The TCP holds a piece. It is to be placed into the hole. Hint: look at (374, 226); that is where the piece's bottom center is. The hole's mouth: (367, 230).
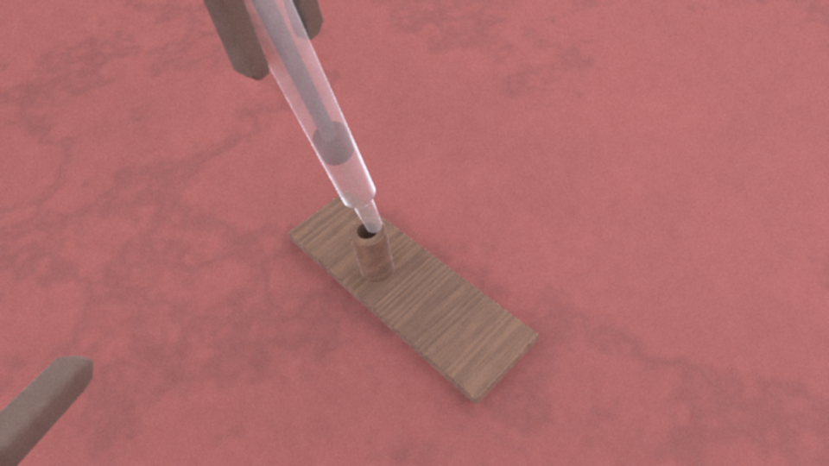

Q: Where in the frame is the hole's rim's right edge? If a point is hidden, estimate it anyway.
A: (377, 227)

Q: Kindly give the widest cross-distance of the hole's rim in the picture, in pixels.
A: 21 px

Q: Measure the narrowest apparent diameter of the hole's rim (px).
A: 16 px

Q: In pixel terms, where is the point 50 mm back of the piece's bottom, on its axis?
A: (316, 108)

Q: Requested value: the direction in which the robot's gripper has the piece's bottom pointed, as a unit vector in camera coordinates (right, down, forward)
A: [0.19, 0.50, 0.85]

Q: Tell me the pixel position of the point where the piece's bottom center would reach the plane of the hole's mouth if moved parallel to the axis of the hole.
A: (375, 228)

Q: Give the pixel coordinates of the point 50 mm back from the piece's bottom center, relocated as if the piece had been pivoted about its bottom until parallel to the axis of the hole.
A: (340, 84)

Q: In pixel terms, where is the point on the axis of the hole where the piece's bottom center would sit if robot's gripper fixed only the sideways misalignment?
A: (366, 227)

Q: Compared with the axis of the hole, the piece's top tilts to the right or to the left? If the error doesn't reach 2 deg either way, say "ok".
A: Left

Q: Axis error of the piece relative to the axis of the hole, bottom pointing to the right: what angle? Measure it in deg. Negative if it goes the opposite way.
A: 7

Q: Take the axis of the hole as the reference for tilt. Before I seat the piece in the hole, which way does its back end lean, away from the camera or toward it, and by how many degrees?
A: Toward the camera, by 6 degrees.

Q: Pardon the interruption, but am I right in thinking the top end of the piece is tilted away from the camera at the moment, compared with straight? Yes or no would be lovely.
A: No
